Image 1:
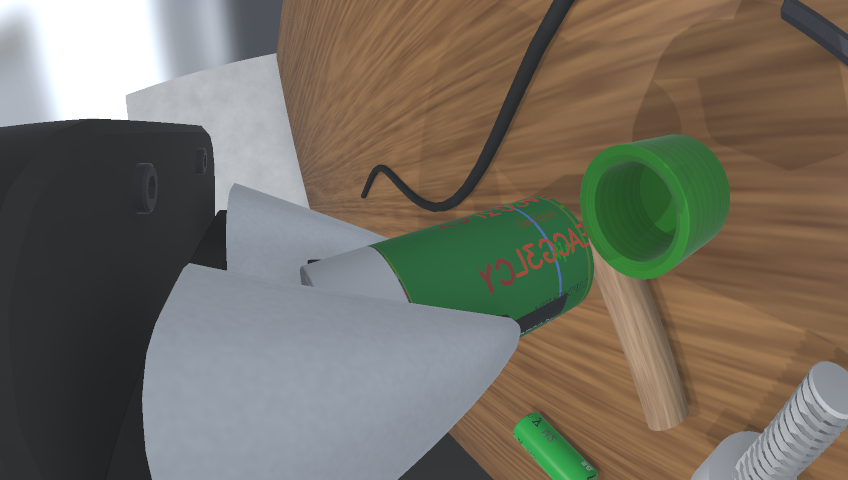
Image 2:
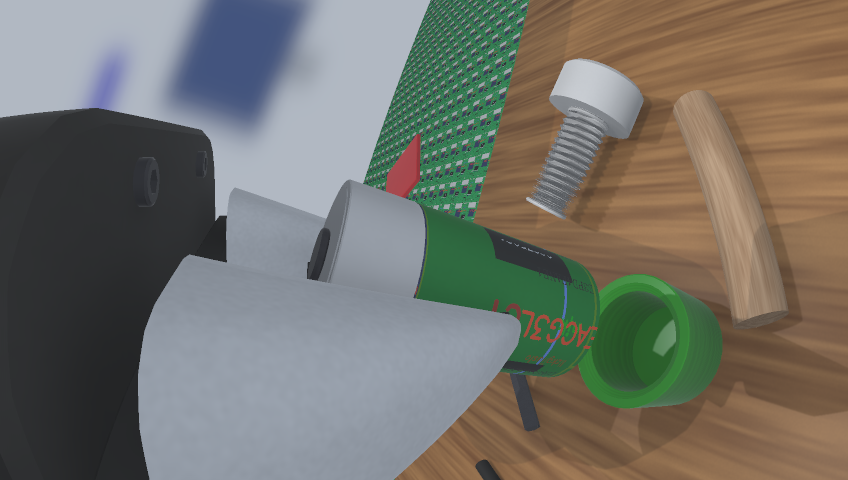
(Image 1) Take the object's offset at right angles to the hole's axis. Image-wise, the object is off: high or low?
Low
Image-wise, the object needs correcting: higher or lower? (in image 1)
Higher
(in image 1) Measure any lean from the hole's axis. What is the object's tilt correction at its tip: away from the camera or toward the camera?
The tip needs 3° toward the camera.
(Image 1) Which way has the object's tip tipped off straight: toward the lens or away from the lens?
Away from the lens, by 3°.
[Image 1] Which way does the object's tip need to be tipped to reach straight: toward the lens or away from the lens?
Toward the lens, by 3°.
